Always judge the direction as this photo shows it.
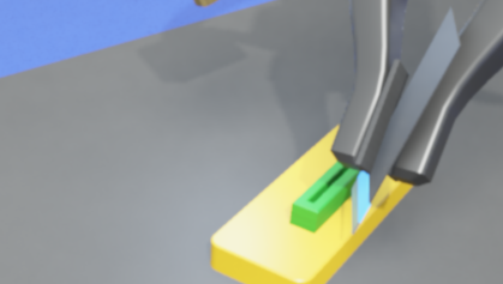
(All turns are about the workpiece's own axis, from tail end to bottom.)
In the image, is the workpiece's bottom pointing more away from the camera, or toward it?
away
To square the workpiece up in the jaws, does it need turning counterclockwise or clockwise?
clockwise
